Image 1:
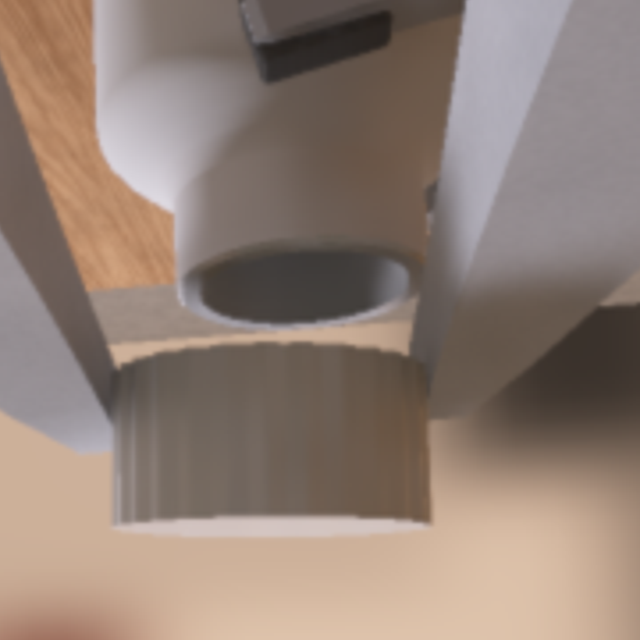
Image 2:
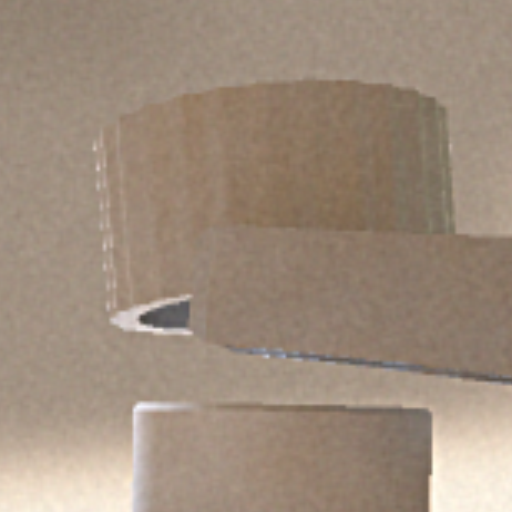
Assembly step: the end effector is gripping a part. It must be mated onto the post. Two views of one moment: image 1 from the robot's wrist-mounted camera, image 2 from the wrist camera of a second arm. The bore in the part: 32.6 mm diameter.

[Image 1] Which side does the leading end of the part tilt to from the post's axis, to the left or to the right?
right
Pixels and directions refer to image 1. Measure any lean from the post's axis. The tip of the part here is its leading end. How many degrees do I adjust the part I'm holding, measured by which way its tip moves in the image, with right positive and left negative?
-2.8°
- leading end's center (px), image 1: (267, 374)
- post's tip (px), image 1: (303, 290)
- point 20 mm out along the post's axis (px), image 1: (315, 445)
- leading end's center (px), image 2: (285, 309)
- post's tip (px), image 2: (282, 406)
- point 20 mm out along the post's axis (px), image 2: (286, 215)
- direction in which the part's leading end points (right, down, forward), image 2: [0.08, 1.00, 0.04]
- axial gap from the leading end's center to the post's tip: 11 mm
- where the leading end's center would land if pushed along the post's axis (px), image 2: (283, 407)
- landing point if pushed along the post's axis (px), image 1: (262, 293)
